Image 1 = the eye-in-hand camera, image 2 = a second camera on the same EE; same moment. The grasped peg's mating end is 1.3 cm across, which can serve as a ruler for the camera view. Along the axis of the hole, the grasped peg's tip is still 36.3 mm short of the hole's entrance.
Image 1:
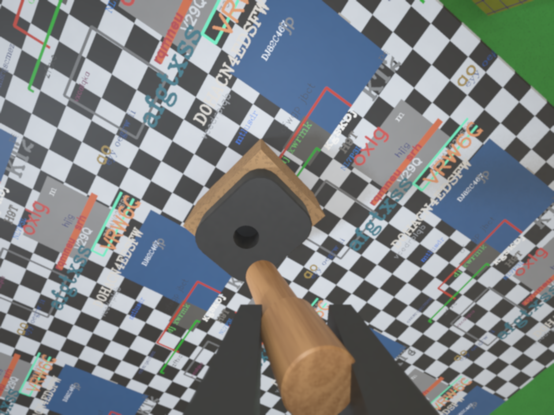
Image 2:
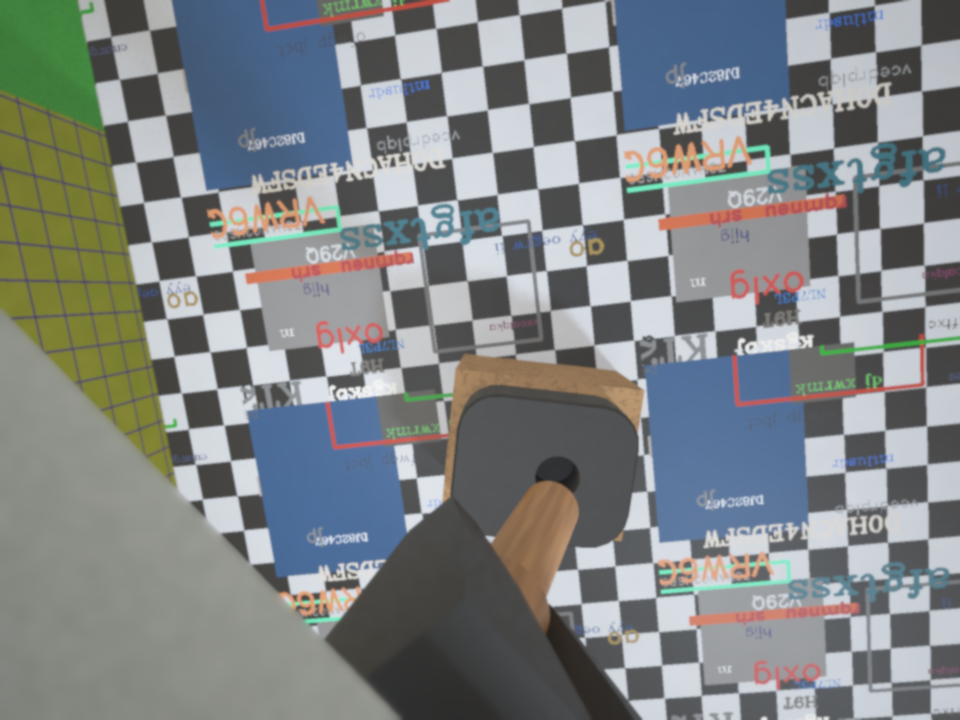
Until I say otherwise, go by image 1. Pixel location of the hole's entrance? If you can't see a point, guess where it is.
(246, 237)
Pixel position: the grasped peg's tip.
(261, 275)
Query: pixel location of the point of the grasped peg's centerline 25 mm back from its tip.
(276, 302)
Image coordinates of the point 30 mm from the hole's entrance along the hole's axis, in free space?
(243, 268)
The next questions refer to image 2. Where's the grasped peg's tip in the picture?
(550, 508)
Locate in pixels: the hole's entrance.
(557, 477)
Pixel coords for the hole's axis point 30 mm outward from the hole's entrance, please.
(570, 521)
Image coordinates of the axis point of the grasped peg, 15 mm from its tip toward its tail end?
(535, 536)
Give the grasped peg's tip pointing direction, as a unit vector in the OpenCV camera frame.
[0.34, -0.13, 0.93]
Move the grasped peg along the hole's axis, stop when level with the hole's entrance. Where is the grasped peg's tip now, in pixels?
(539, 458)
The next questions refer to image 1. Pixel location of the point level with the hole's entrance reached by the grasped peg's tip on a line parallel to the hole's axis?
(261, 236)
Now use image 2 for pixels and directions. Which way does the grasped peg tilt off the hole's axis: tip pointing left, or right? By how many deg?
16° right
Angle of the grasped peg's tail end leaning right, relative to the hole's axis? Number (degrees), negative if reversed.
-16
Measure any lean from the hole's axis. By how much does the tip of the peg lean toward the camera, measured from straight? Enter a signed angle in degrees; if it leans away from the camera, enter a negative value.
-4°
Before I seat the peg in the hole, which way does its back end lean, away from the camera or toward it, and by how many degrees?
Toward the camera, by 4 degrees.
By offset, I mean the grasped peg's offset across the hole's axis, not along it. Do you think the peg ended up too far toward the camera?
Yes
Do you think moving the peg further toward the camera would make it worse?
Yes
